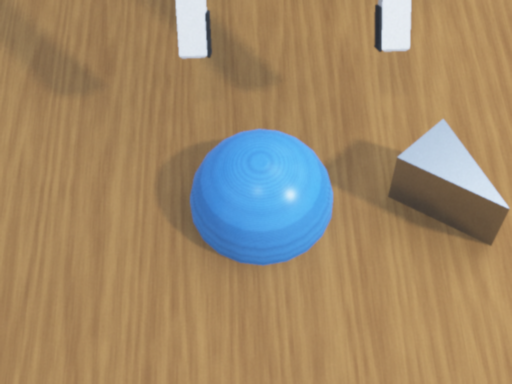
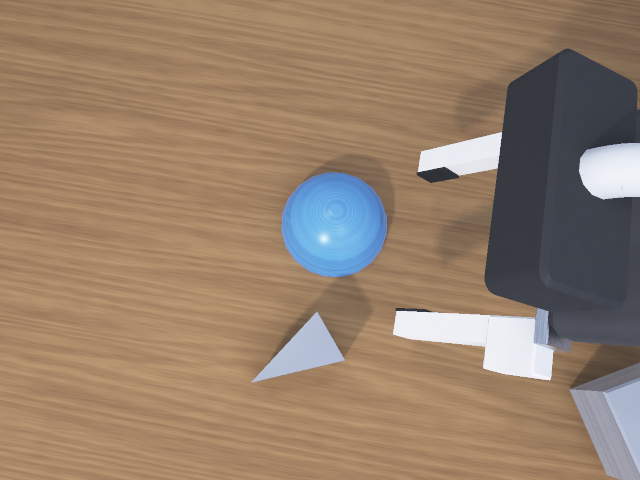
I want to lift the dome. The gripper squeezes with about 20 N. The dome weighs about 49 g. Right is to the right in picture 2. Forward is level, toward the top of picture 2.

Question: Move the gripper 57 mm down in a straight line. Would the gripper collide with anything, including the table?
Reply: Yes.
